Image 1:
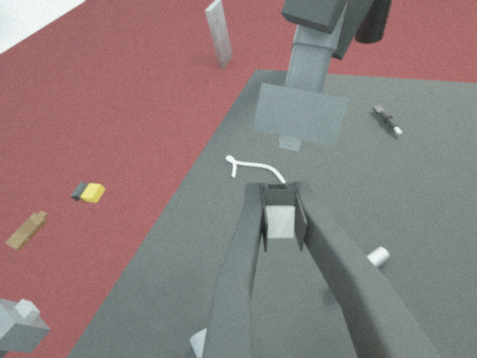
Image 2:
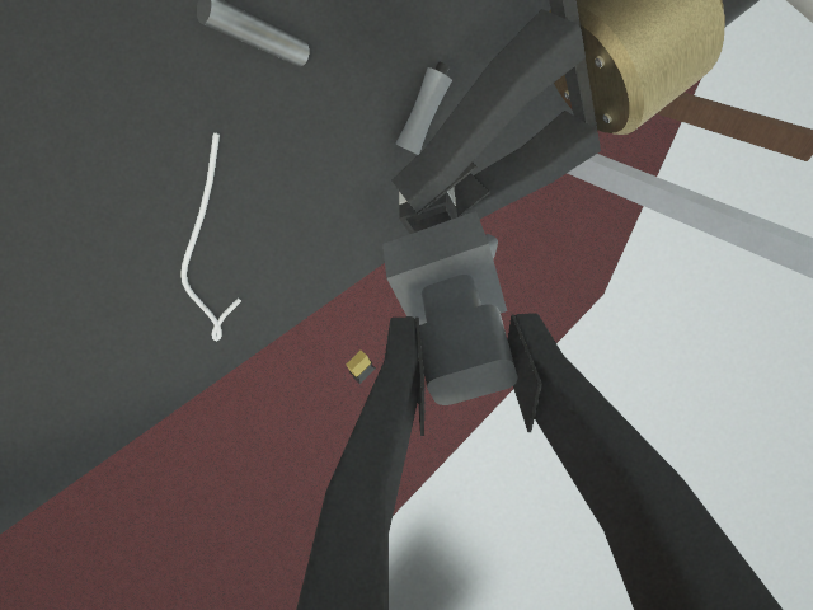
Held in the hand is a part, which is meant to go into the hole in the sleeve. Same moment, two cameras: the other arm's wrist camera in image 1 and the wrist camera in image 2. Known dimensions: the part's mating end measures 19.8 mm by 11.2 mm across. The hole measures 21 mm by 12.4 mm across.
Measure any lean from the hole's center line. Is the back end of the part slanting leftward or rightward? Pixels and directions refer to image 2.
It slants rightward.
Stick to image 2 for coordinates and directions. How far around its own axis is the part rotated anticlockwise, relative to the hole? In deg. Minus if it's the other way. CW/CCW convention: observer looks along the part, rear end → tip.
-7
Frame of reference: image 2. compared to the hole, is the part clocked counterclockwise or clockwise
clockwise
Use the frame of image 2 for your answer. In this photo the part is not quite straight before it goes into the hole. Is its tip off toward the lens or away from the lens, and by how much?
Away from the lens, 13°
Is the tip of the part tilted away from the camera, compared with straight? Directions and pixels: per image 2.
Yes
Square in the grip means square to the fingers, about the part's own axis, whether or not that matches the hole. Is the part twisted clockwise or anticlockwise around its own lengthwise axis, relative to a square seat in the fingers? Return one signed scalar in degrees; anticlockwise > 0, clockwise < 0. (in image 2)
19
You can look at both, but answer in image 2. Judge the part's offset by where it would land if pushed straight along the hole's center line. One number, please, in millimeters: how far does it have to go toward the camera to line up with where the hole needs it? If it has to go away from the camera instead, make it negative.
-6.7 mm
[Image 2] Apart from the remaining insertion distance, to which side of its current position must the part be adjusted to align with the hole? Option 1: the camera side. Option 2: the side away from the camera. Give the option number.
2
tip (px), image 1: (288, 146)
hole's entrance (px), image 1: (277, 185)
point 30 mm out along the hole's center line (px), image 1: (278, 137)
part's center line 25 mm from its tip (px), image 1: (298, 102)
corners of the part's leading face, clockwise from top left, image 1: (279, 141), (296, 145), (298, 151), (279, 147)
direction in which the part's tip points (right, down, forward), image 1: [-0.17, 0.93, 0.34]
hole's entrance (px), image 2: (429, 220)
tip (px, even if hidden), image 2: (438, 250)
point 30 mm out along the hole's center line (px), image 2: (432, 267)
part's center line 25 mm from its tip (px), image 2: (447, 285)
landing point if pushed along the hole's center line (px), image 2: (435, 211)
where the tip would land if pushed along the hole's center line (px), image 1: (287, 187)
